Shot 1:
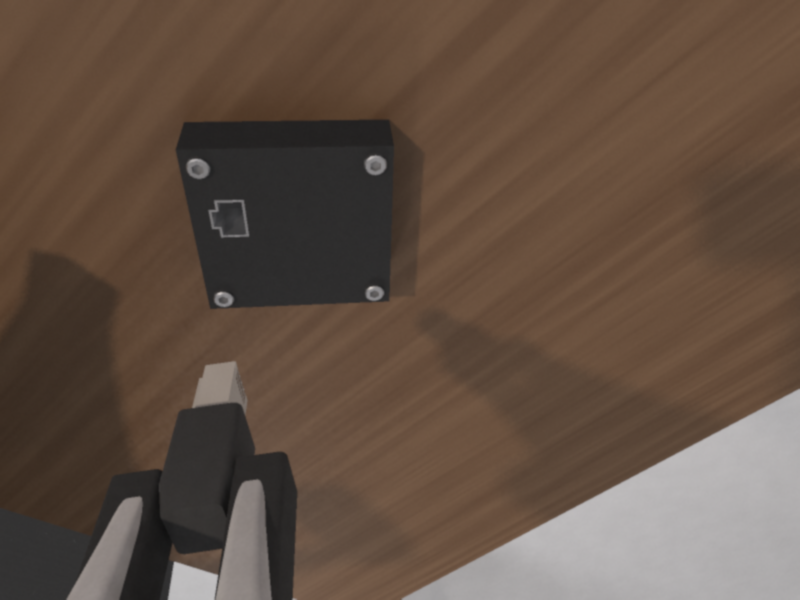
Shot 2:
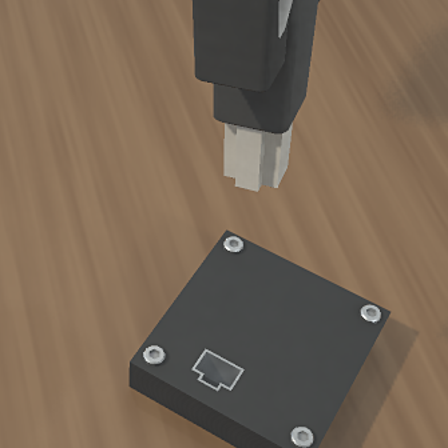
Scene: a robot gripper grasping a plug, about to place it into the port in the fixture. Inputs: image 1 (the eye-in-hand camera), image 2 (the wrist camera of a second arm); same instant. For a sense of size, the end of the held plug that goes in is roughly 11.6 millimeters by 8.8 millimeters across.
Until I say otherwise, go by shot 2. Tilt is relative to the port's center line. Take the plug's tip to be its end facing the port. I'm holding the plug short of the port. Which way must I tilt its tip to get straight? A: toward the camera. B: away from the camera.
B
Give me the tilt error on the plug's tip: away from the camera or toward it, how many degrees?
Toward the camera, 2°
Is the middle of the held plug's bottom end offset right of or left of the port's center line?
Left
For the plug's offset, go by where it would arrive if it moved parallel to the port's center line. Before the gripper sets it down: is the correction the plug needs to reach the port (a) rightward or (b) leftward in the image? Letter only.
a
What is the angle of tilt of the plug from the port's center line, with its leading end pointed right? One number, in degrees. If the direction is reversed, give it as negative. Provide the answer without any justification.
9
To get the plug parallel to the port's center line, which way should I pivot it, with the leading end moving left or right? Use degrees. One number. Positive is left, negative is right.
9
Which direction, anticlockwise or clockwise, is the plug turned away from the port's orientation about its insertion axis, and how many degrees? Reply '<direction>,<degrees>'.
anticlockwise,7
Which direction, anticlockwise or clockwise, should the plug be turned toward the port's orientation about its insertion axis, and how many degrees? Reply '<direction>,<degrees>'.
clockwise,7
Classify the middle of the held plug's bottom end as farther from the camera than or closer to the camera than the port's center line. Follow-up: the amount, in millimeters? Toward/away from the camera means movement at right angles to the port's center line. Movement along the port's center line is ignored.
Farther, 7.3 mm
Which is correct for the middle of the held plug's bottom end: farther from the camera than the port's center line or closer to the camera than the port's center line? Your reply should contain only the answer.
Farther
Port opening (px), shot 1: [232, 218]
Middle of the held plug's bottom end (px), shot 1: [227, 382]
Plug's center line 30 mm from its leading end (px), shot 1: [207, 487]
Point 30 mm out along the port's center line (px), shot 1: [222, 281]
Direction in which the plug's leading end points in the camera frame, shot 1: [-0.10, -0.55, 0.83]
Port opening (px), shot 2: [218, 369]
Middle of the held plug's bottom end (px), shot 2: [255, 172]
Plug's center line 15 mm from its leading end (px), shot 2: [259, 108]
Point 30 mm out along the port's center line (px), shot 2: [233, 315]
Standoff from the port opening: 71.8 mm
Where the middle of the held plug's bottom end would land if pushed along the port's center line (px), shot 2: [212, 347]
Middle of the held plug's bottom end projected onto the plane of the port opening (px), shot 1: [249, 203]
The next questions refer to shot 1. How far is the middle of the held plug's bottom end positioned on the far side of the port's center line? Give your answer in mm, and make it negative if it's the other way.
-6.7
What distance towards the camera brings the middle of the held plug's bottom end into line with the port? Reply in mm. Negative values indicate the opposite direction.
-6.7
